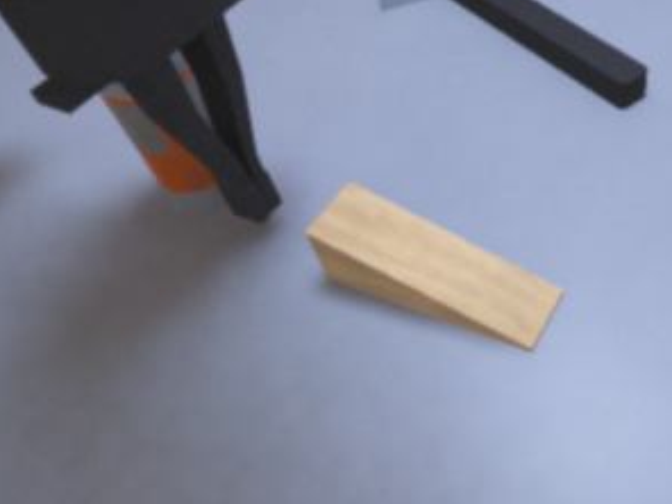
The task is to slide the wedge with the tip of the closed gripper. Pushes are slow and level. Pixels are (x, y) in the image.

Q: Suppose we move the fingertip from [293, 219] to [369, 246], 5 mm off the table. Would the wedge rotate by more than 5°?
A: No
